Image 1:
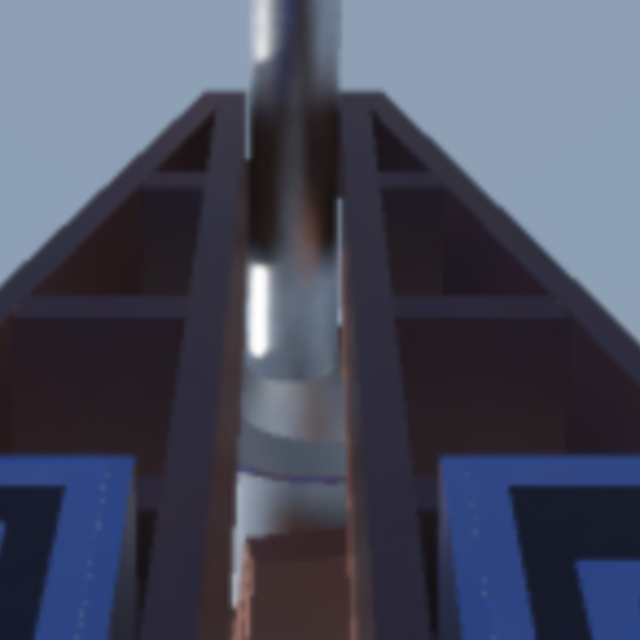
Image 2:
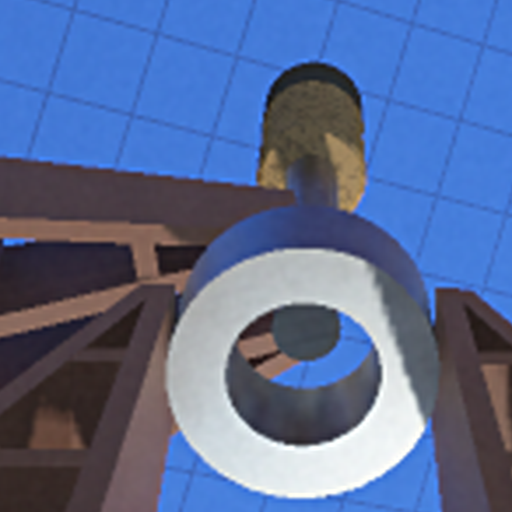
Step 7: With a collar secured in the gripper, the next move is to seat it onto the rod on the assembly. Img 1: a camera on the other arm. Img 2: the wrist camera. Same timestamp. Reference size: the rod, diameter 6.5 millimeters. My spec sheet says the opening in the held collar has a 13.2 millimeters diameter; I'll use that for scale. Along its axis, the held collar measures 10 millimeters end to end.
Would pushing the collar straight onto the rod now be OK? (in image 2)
Yes. It's lined up and straight, so guide it straight on.
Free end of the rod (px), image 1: (291, 360)
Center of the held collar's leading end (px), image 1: (320, 393)
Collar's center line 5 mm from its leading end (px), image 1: (319, 459)
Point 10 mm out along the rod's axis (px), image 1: (290, 493)
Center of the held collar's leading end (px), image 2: (305, 321)
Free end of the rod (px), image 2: (306, 330)
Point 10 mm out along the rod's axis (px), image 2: (304, 384)
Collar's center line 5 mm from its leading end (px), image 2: (304, 348)
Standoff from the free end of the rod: 2.6 mm
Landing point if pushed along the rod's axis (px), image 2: (306, 309)
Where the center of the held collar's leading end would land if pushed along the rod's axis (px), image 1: (320, 359)
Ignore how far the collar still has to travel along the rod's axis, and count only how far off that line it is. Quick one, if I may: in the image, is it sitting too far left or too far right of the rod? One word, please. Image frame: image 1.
right
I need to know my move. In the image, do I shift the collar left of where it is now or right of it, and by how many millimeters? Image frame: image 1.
Left of it, 2.1 mm
